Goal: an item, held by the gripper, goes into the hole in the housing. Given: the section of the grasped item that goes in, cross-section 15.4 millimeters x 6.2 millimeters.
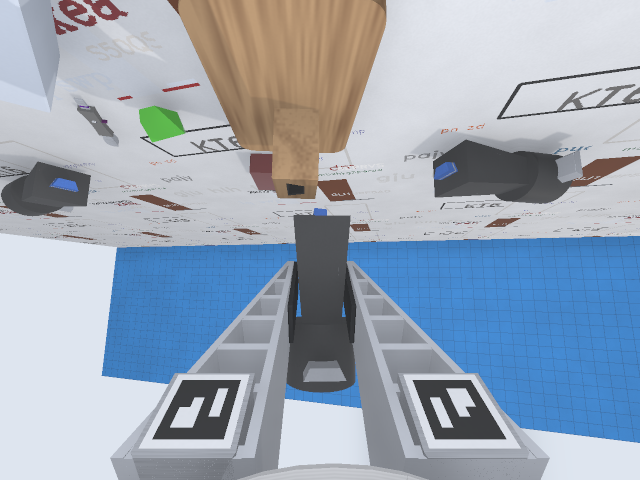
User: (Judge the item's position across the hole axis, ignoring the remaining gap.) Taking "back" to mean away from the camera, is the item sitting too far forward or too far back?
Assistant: too far back
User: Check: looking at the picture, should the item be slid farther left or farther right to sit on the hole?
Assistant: Farther left
